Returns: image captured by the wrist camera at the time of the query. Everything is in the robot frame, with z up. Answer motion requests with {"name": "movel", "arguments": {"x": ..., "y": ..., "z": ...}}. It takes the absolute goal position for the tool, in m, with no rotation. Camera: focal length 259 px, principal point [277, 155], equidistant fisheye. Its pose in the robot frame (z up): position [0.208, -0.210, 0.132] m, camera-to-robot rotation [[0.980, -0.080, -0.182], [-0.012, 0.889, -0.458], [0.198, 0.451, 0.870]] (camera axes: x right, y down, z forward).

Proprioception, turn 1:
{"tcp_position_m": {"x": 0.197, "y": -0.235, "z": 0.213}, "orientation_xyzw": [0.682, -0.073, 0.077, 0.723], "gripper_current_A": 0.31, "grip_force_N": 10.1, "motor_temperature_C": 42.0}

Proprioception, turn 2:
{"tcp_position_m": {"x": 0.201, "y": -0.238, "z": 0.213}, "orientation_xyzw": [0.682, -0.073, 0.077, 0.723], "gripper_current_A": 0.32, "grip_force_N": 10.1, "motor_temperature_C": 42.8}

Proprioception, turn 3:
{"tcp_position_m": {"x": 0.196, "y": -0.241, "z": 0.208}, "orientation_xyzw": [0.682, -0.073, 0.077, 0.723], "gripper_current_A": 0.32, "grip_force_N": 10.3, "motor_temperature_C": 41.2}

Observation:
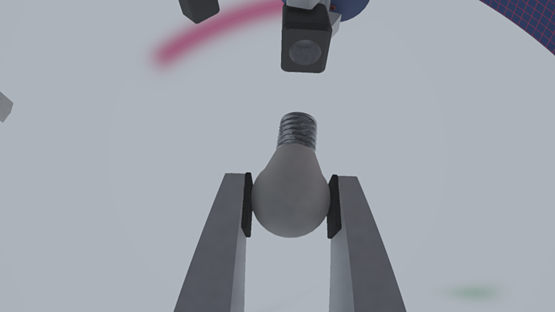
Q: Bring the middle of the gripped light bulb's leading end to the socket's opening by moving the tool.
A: {"name": "movel", "arguments": {"x": 0.200, "y": -0.282, "z": 0.210}}
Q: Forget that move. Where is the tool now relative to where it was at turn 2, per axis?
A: {"x": -0.005, "y": -0.003, "z": -0.005}
